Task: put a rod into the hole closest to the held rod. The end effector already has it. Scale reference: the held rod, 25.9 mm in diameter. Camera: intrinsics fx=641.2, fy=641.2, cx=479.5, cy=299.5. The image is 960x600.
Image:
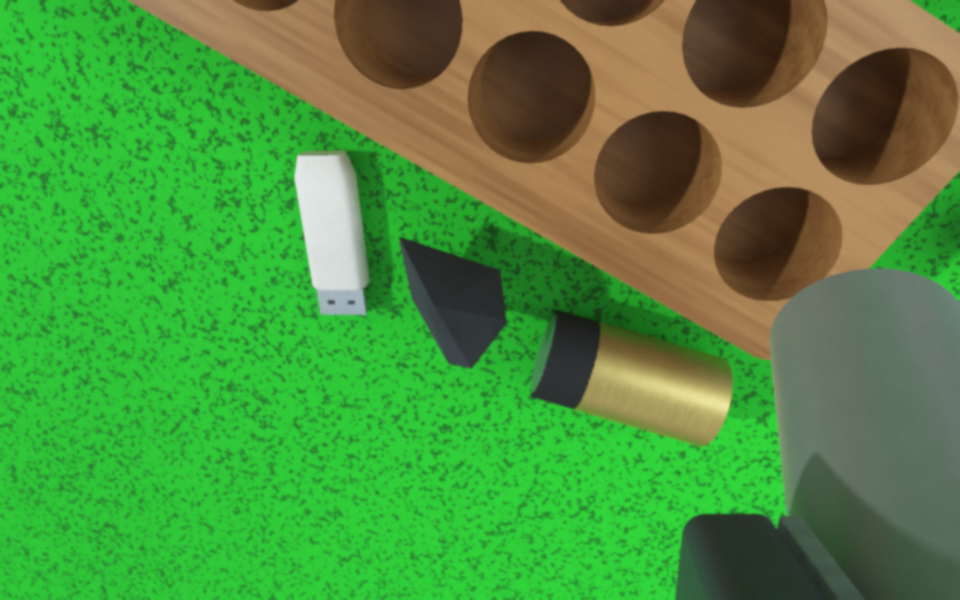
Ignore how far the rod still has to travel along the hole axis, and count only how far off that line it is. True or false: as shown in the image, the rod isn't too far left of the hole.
False
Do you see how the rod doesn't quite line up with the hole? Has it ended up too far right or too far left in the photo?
It's ended up too far left.
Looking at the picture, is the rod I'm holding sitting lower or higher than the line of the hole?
higher
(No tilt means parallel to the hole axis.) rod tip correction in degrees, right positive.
-10
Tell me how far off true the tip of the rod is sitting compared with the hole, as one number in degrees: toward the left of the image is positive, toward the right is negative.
-10°
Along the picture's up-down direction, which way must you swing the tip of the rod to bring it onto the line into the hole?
Downward
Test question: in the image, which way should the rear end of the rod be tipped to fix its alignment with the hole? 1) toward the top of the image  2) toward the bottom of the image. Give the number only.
1
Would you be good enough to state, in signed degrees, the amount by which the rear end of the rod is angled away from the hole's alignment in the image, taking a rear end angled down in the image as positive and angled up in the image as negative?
+12°
